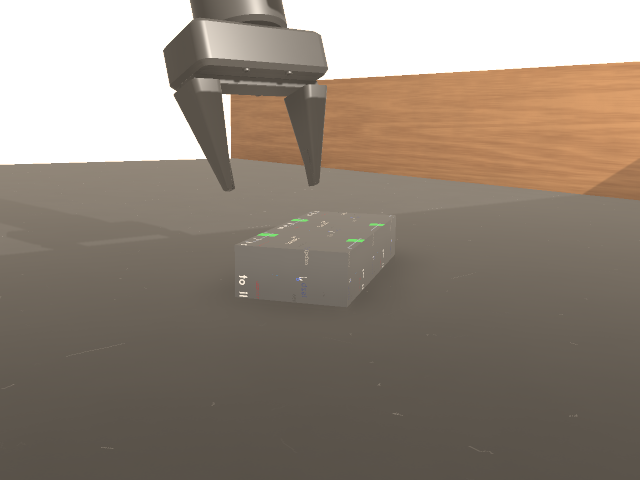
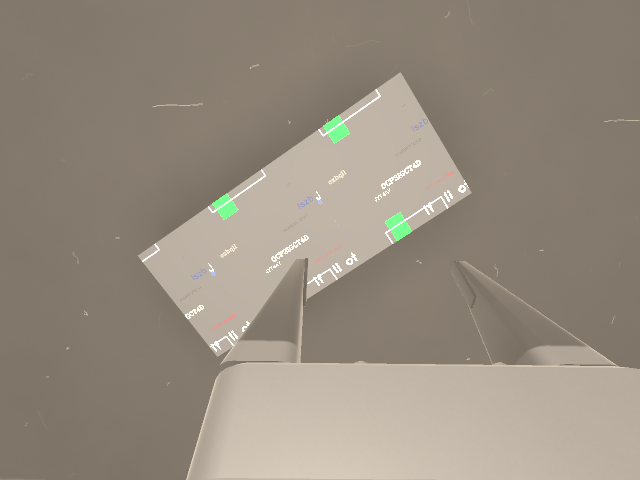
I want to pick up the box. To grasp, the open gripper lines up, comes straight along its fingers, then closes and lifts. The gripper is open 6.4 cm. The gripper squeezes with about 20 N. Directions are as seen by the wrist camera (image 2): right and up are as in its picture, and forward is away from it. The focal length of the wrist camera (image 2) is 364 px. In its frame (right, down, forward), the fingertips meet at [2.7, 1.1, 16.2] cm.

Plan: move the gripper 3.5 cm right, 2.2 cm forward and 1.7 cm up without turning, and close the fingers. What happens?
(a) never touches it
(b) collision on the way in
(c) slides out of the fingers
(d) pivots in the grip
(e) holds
a

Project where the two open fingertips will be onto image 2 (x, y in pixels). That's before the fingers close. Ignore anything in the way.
[377, 227] and [503, 229]

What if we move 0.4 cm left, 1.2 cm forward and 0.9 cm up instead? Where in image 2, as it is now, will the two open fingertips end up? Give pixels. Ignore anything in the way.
[300, 243] and [433, 245]

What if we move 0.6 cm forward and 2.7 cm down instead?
[308, 322] and [447, 323]

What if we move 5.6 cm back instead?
[302, 276] and [520, 279]

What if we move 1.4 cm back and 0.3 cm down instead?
[307, 273] and [463, 275]

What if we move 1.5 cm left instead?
[273, 263] and [417, 265]

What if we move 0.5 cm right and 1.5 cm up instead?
[318, 229] and [461, 231]

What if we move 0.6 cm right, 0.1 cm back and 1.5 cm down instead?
[322, 297] and [466, 298]
